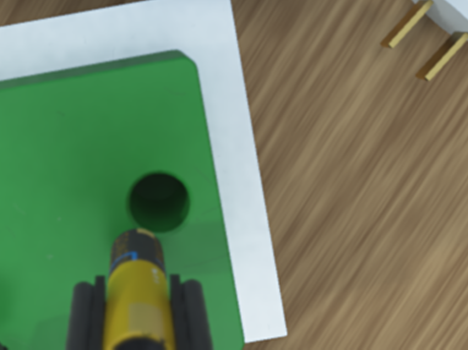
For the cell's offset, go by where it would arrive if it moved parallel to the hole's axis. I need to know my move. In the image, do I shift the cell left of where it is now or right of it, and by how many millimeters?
Right of it, 5.3 mm
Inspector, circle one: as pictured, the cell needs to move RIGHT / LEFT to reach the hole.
Right
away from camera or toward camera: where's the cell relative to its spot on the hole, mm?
away from camera, 9.6 mm
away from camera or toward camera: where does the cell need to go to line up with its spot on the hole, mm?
toward camera, 9.6 mm
